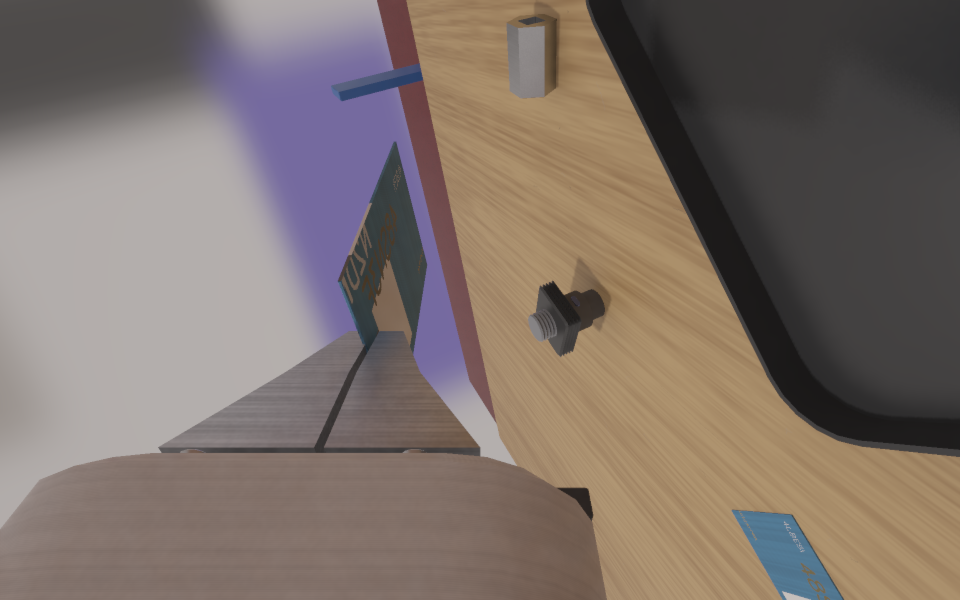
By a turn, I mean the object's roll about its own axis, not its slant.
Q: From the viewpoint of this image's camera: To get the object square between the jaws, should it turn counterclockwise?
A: No
